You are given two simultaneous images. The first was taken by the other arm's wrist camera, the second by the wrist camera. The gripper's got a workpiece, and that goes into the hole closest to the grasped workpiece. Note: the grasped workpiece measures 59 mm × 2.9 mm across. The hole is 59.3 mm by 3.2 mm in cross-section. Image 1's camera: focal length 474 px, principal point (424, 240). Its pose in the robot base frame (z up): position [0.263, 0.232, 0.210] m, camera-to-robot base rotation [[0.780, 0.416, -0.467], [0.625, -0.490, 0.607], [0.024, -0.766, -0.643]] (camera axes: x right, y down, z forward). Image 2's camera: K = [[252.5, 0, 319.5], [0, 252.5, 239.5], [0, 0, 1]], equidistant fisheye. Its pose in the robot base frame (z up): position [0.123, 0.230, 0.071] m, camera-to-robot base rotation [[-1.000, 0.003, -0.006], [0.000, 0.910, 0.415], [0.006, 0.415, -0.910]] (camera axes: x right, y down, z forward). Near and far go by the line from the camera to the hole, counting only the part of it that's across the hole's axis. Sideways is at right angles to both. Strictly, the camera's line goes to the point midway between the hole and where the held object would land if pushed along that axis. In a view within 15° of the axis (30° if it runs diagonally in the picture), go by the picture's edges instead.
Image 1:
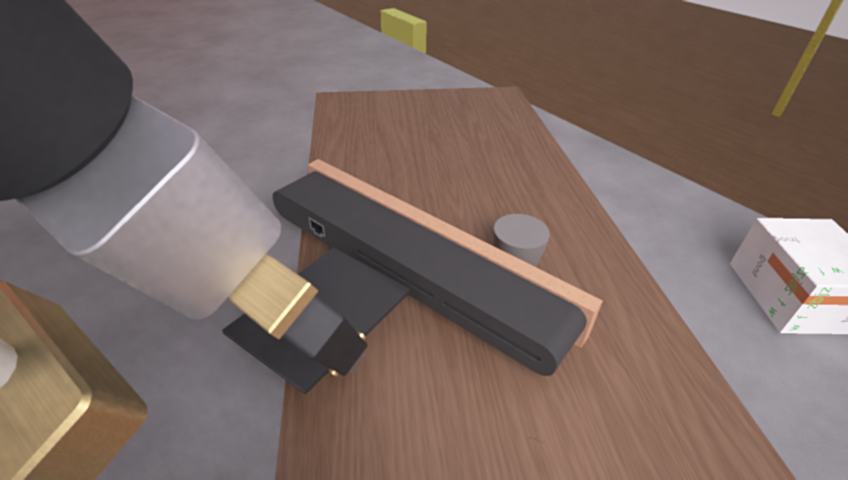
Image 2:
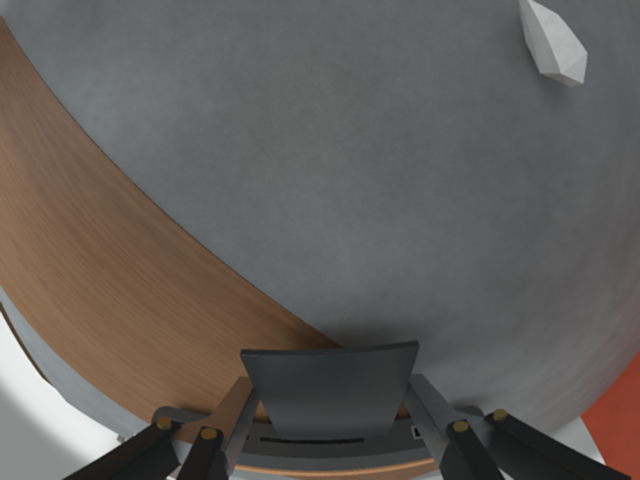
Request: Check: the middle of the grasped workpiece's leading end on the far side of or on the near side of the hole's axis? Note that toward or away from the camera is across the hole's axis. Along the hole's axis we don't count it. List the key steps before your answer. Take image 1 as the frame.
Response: Image 1: leading end at (370, 268), hole at (393, 272)
Image 2: leading end at (334, 437), hole at (312, 441)
Let g be the gap along the axis, d the offset away from image 1's camera, and s the offset downward in image 1
s ≈ -10.0 mm
In image 1 it looks 9.0 mm out along the axis: 0.85 g + 0.53 d + 0.01 s = 9.0
In image 2 it looks 12.5 mm across the axis (right is positive): 0.65 d - 0.76 s = 12.5
Solving: g = 6.0 mm, d = 7.5 mm
Answer: Far side
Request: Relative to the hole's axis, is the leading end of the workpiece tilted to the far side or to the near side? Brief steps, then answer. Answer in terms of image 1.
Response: If it were straight, the workpiece would be seen about 60° from end-on
It's seen about 57° from end-on
Its rear end leans 60 - 57 = 3° to the near side, so its leading end points to the far side
Answer: Far side
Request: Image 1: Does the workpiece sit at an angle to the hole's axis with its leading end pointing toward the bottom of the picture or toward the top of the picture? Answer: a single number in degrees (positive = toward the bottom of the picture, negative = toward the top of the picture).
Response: -2
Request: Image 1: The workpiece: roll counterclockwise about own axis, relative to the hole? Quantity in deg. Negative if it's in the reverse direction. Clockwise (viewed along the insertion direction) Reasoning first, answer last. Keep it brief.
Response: Across its leading end, its midline runs from (333, 249) to (410, 290)
Matched to the hole, that would run from (333, 249) to (410, 290)
So it's rolled about 0°
Answer: 0
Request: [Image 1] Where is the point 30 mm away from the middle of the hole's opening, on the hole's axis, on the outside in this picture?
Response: (356, 301)
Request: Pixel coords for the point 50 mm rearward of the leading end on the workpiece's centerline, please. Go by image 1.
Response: (308, 321)
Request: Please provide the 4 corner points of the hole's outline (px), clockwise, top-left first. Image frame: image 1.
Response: (356, 249), (433, 294), (433, 298), (357, 253)
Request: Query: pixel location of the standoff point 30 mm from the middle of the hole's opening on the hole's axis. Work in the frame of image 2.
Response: (310, 421)
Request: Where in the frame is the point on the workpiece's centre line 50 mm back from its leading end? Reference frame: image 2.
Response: (332, 397)
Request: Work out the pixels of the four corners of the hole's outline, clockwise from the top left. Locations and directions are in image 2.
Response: (261, 436), (363, 437), (364, 441), (260, 440)
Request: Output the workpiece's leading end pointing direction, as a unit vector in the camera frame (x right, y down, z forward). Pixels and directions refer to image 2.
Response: [0.06, 0.90, 0.43]
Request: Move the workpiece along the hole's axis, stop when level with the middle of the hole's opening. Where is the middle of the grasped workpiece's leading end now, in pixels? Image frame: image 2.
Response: (334, 440)
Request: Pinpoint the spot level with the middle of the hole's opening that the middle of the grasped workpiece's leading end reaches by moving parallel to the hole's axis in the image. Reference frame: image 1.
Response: (377, 263)
